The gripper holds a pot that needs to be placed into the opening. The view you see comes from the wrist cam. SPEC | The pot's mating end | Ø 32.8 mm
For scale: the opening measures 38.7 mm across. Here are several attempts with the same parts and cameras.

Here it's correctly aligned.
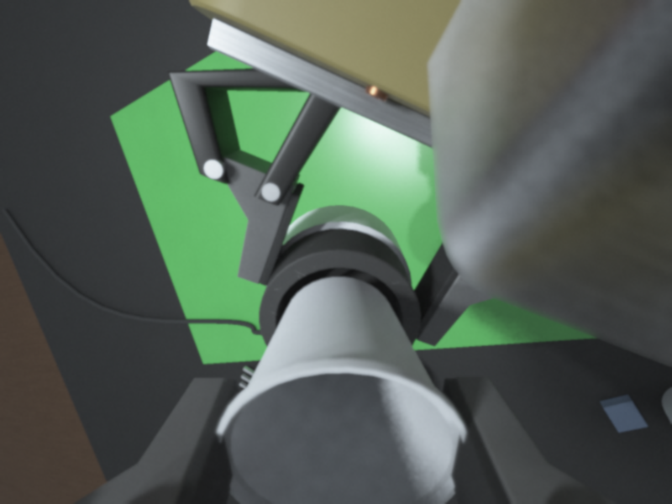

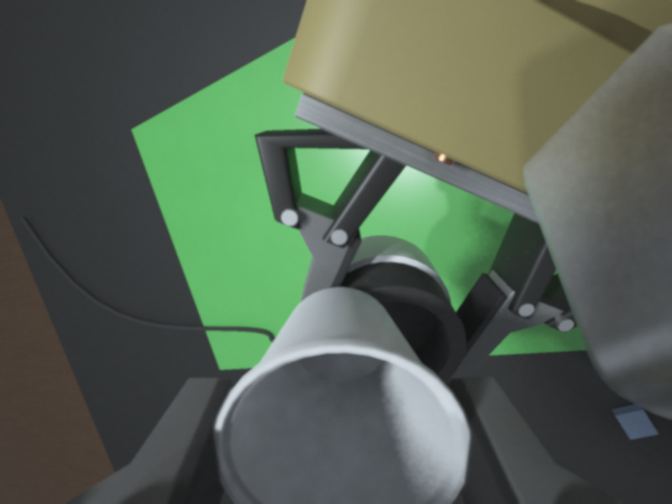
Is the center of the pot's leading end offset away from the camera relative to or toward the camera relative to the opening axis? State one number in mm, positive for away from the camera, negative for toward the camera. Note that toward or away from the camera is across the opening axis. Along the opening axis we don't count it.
-12.2

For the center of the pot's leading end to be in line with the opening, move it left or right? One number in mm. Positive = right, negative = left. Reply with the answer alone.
15.8

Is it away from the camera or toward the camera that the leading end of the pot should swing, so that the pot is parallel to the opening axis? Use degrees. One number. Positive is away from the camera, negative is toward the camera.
-8
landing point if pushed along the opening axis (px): (339, 326)
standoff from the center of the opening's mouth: 5.4 mm

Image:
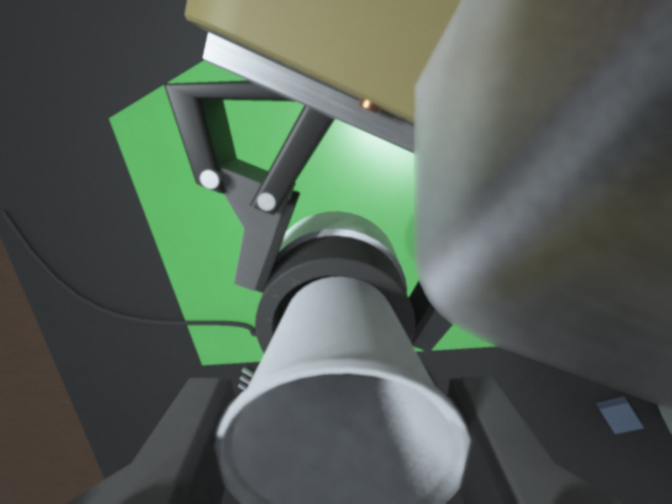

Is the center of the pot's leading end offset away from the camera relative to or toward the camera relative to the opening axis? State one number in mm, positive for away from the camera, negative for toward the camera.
-2.5

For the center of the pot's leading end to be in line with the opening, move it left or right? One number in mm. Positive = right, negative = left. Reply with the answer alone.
-1.4

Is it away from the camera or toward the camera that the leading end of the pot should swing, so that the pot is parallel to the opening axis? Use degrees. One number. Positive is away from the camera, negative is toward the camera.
0
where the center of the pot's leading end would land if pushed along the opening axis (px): (339, 324)
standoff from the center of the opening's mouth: 0.2 mm

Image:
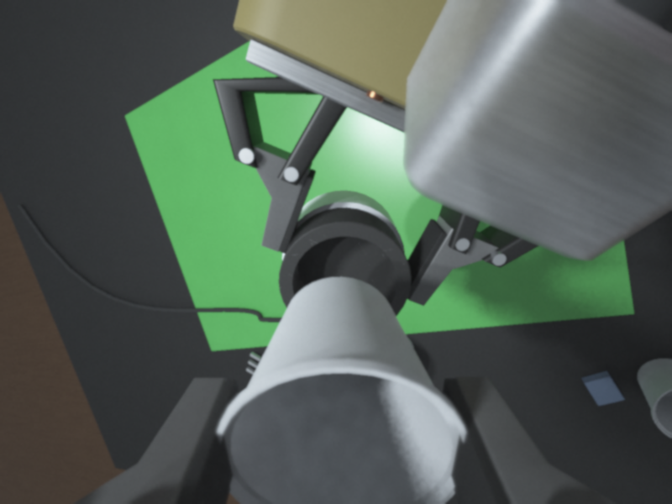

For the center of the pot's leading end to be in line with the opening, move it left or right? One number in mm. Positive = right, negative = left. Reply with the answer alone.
2.2

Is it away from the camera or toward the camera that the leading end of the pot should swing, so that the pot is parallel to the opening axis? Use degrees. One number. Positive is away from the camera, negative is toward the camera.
0
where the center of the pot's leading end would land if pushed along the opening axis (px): (338, 285)
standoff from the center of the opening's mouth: 24.4 mm

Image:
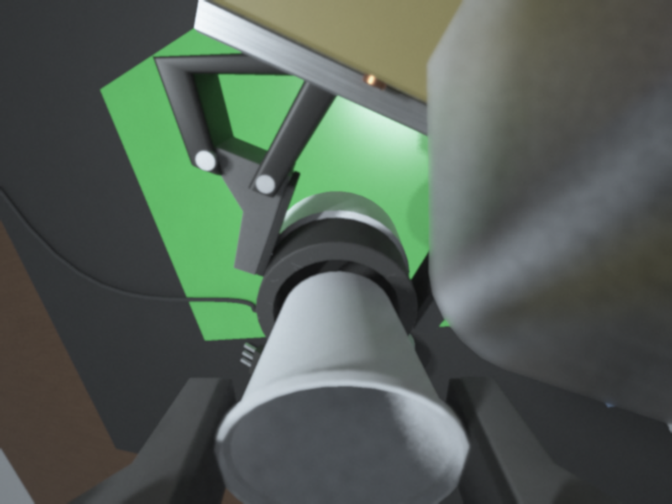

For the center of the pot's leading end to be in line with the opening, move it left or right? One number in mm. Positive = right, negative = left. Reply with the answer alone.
-0.4

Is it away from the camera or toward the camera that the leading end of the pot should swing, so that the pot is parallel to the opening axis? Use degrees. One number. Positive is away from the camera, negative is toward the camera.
0
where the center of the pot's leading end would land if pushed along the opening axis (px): (337, 314)
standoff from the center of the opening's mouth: 1.8 mm

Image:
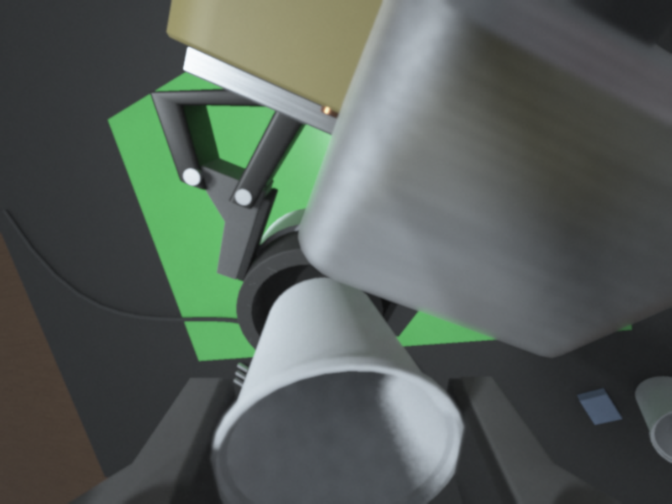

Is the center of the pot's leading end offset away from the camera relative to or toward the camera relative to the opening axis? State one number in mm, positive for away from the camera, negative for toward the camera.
-3.9

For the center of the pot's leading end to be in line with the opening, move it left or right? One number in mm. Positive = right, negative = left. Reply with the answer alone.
-4.6

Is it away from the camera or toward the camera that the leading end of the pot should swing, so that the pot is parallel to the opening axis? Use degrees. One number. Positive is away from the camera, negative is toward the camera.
-1
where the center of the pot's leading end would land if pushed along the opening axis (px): (323, 307)
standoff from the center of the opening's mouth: 9.9 mm

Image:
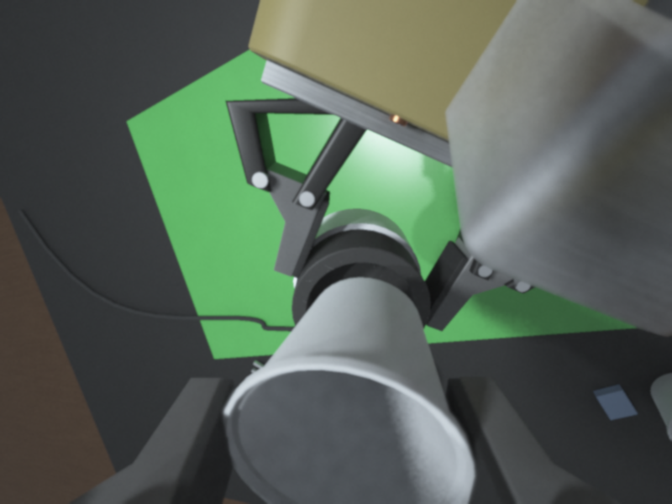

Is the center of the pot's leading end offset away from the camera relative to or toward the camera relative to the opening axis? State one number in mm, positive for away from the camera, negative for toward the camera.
-5.8

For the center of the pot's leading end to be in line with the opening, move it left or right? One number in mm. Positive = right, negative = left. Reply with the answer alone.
-0.8
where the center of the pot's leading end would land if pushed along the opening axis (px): (361, 297)
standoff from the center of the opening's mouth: 16.5 mm

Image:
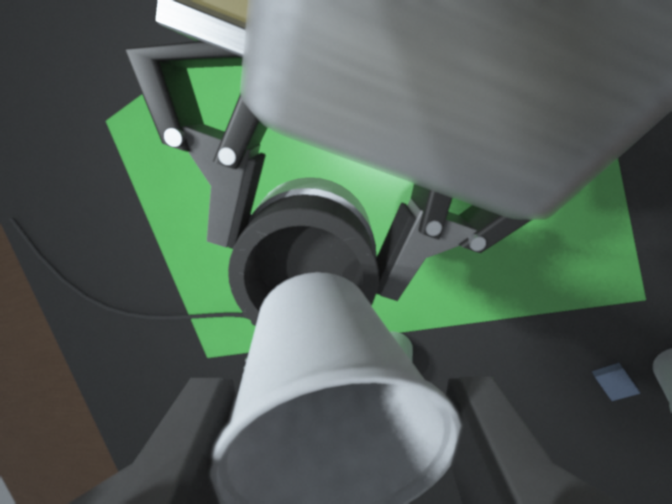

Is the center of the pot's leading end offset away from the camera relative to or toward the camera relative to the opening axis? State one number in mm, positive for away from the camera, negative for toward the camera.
5.4

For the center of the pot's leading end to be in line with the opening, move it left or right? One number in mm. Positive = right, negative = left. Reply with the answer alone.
-5.2

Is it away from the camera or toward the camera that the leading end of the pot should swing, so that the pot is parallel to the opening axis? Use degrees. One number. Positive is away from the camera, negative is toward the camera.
3
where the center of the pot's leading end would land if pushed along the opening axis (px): (316, 298)
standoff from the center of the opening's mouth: 12.1 mm
